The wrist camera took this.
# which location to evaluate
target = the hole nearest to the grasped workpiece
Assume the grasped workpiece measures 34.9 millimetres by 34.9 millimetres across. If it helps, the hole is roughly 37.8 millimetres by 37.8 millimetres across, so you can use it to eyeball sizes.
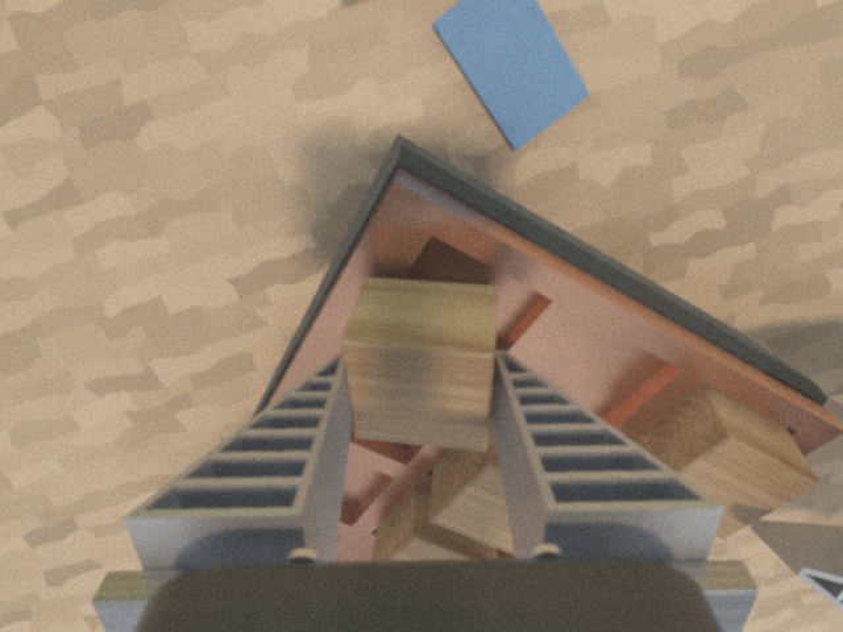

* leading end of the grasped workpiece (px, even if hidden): (432, 330)
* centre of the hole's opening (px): (456, 318)
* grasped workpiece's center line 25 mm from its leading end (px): (418, 397)
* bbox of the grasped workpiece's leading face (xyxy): [368, 278, 496, 377]
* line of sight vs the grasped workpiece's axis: 42°
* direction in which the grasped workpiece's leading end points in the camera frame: [0.15, -0.64, 0.76]
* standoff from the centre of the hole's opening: 3.4 mm
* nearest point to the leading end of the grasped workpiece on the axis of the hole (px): (456, 325)
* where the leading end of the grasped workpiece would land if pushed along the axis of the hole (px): (432, 323)
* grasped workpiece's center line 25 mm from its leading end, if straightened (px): (425, 394)

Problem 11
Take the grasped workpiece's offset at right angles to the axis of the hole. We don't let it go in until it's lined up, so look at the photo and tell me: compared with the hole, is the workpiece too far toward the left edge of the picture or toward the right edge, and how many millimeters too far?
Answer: Toward the left edge, 6.6 mm

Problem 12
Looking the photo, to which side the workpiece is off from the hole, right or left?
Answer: Left

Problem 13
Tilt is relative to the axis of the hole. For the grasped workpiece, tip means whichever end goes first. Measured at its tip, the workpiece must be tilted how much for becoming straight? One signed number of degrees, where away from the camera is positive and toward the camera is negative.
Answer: +3°

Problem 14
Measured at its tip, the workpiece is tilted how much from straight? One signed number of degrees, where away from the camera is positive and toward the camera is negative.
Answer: -3°

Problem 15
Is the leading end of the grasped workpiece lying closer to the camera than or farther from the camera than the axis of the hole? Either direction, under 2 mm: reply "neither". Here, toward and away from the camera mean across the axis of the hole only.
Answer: farther

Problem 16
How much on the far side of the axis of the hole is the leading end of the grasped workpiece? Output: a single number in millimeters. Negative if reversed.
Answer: 2.5

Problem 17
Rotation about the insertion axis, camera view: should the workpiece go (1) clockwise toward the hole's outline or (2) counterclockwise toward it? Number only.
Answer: 1

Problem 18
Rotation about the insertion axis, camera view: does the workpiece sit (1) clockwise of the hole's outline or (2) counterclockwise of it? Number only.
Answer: 2

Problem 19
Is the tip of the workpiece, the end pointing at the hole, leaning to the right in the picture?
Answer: Yes

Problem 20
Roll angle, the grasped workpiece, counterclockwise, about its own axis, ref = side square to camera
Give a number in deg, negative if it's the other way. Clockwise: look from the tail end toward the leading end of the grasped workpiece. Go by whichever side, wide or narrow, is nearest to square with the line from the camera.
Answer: 9
